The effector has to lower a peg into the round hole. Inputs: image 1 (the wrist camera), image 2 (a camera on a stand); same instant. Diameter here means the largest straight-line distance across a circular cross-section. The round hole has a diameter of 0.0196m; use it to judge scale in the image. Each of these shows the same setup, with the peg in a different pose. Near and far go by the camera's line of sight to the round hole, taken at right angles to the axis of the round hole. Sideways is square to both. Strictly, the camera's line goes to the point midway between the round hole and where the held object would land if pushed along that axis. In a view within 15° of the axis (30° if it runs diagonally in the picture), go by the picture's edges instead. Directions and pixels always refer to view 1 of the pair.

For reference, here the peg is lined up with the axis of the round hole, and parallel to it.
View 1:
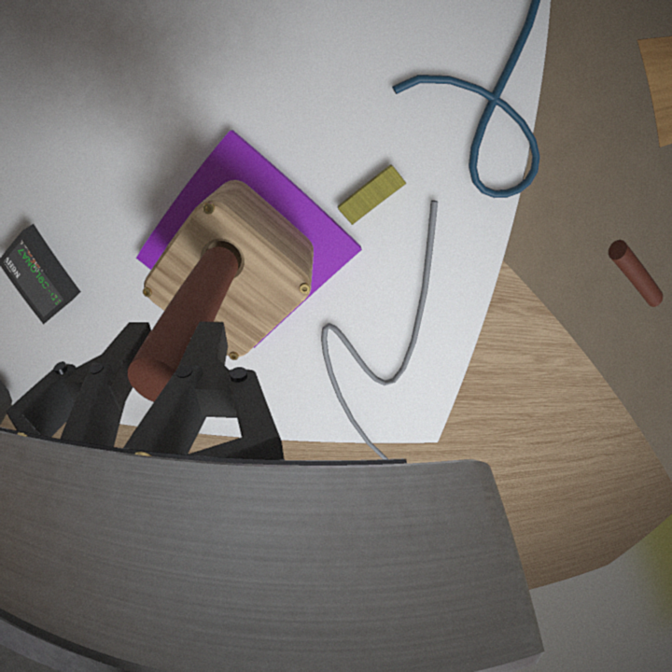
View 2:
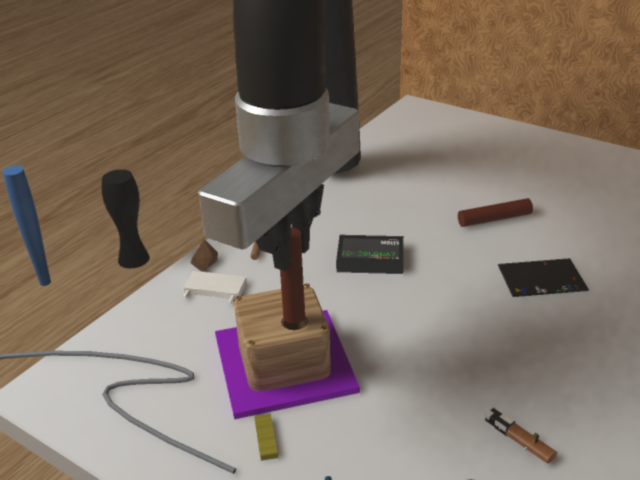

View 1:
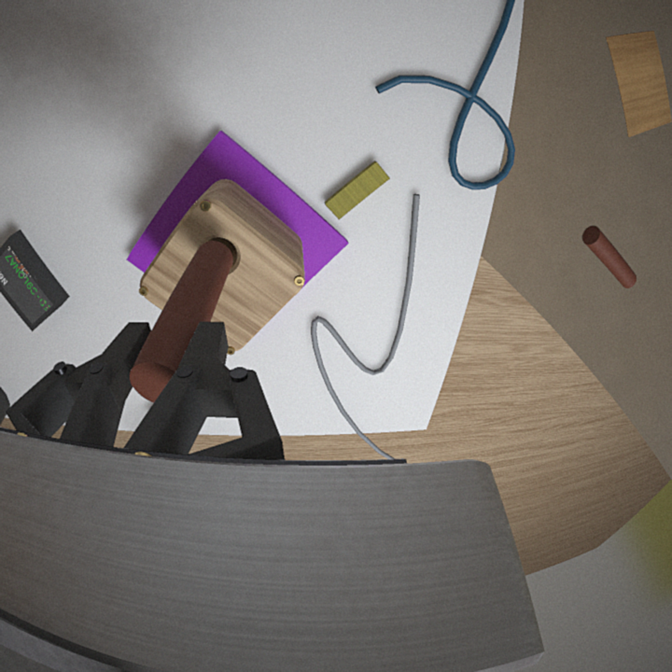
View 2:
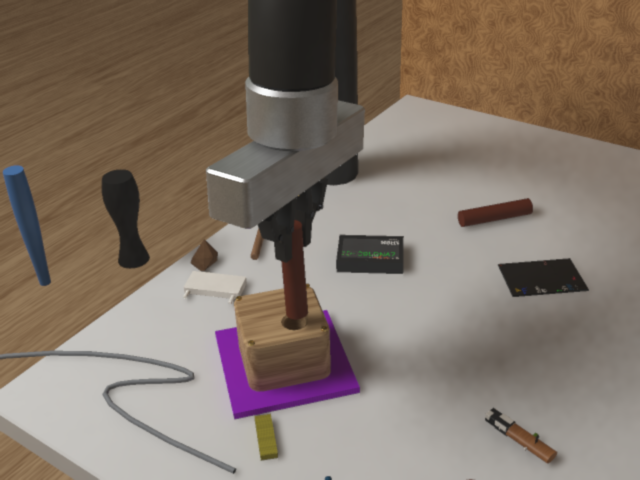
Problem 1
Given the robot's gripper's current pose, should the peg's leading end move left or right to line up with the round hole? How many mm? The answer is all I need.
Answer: 2 mm right
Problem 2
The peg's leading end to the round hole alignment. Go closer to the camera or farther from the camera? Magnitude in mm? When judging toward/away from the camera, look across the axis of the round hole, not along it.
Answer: 3 mm farther
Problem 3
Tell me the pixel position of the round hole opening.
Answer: (218, 256)
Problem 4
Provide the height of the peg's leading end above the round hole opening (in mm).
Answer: 11
